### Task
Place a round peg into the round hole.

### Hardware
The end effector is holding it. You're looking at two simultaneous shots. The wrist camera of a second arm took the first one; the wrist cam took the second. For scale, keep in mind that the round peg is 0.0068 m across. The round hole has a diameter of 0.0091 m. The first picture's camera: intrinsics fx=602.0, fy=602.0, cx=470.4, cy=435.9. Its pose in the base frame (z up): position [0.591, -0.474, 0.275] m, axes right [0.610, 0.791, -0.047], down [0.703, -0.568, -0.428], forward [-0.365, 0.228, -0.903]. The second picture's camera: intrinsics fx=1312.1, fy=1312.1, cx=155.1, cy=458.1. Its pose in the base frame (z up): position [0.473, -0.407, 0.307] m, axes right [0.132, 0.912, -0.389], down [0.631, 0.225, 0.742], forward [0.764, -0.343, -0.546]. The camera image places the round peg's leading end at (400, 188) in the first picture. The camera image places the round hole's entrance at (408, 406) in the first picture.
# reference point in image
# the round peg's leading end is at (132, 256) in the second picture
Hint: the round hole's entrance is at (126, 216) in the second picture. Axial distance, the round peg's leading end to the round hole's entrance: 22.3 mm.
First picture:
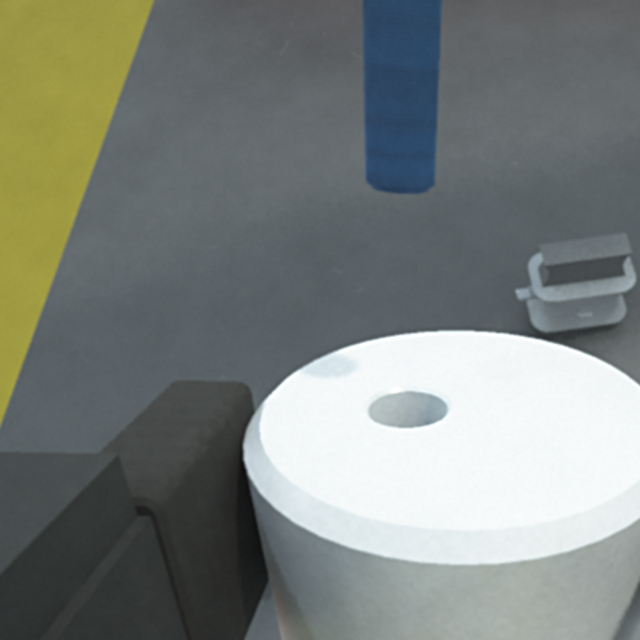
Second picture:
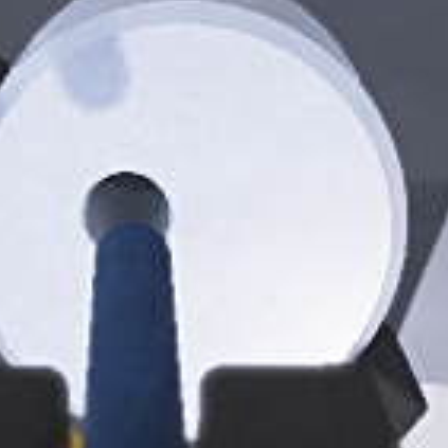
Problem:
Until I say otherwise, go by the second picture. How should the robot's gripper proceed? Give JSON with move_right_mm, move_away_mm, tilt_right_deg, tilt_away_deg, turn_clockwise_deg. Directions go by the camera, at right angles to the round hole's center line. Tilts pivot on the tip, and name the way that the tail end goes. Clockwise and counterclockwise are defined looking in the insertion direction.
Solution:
{"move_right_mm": -1.2, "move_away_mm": 3.1, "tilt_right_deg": -3, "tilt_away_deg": -1, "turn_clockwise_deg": 0}

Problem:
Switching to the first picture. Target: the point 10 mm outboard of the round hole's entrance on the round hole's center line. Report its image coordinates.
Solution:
(404, 321)

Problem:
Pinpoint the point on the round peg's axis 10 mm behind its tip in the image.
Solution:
(401, 68)

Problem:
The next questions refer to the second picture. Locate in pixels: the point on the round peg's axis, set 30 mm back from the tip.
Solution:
(134, 409)

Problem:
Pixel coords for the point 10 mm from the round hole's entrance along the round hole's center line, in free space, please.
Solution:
(121, 245)

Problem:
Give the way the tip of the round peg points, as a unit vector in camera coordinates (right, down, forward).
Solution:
[-0.02, -0.48, 0.88]

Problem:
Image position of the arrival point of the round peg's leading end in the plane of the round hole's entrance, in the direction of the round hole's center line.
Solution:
(142, 188)

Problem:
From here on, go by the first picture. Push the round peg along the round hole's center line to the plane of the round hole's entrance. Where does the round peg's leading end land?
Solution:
(407, 392)
